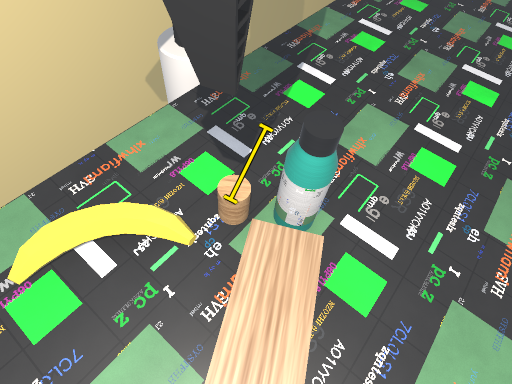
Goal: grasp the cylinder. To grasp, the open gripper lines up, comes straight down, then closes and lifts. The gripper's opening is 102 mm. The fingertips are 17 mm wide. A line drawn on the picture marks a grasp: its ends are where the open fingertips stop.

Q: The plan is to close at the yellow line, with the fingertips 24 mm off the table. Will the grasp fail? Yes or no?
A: Yes
